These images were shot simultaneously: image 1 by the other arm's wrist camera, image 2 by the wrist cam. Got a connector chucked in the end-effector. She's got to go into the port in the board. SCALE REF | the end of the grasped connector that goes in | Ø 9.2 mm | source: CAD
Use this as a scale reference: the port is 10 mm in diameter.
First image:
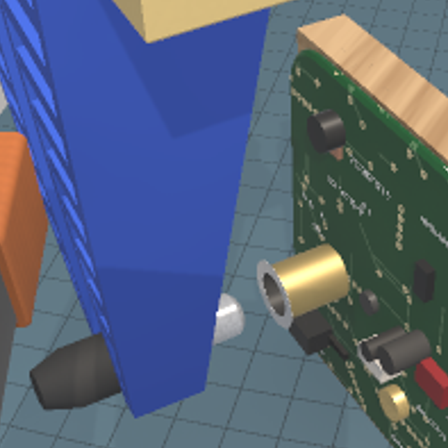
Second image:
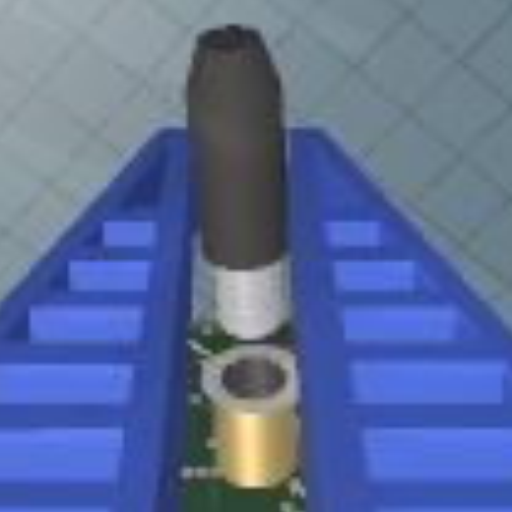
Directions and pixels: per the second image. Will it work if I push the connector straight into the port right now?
No. Shift the connector 0.6 mm to the near side. Then push it straight in.
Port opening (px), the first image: (274, 294)
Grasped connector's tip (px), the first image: (237, 311)
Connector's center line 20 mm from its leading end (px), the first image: (152, 345)
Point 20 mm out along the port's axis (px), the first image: (189, 328)
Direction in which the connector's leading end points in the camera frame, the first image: [0.86, -0.30, 0.42]
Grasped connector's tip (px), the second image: (251, 325)
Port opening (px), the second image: (253, 377)
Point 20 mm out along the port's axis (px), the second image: (249, 262)
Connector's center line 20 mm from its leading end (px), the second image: (242, 207)
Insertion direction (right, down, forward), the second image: [0.04, 0.93, 0.36]
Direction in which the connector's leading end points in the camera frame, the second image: [0.07, 0.92, 0.39]
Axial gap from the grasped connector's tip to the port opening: 8.9 mm
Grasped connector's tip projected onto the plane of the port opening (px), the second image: (253, 375)
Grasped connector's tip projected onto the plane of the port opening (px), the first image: (274, 296)
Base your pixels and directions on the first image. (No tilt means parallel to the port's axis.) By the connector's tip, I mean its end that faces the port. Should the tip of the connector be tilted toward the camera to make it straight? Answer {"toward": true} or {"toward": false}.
{"toward": true}
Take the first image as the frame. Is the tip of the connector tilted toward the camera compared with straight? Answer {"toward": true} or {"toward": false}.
{"toward": false}
